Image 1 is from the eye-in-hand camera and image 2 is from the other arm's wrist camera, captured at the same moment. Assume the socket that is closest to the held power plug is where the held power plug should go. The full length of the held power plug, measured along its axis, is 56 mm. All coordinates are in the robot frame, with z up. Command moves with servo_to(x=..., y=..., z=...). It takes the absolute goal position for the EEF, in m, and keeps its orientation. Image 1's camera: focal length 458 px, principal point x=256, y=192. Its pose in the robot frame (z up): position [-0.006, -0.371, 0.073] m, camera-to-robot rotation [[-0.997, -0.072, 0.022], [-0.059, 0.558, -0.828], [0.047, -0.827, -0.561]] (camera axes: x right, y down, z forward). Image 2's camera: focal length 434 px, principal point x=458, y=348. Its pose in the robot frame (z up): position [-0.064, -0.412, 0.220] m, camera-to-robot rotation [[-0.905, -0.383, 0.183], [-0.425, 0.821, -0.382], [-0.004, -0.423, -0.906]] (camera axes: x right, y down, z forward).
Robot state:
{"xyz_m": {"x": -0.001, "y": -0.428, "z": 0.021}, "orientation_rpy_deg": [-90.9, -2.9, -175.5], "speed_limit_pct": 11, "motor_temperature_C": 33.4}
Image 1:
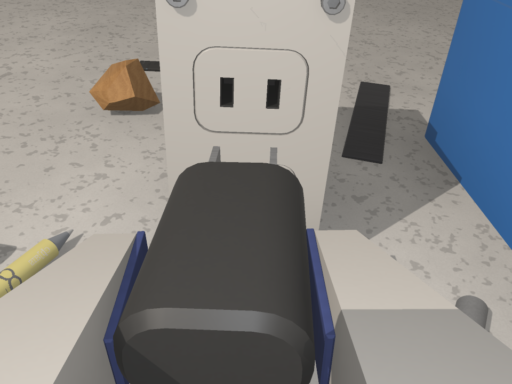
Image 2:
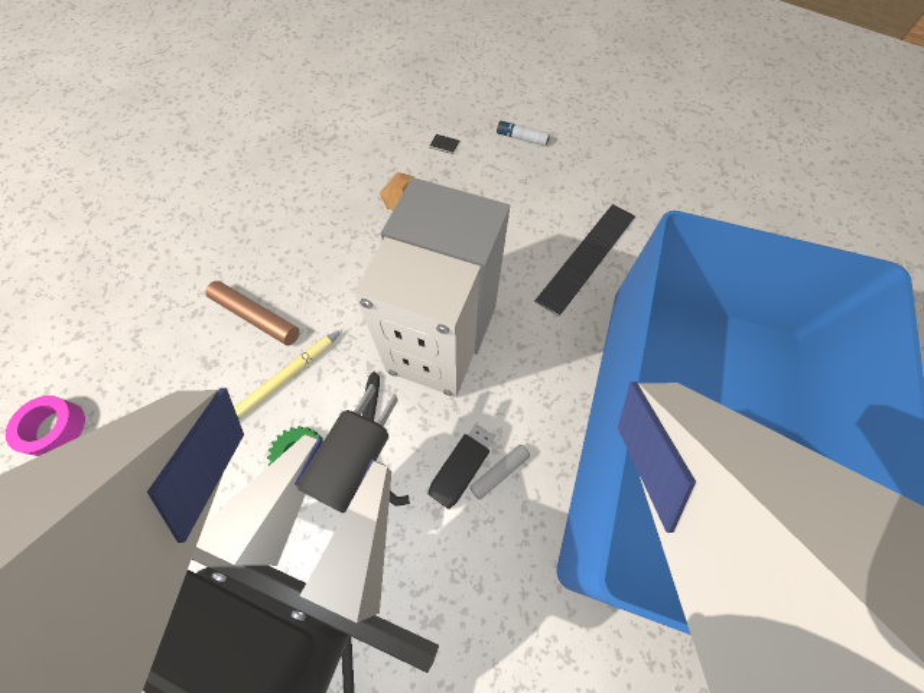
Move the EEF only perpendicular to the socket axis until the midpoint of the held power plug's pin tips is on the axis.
servo_to(x=-0.002, y=-0.428, z=0.025)

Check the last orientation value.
[-90.9, -2.9, -175.5]
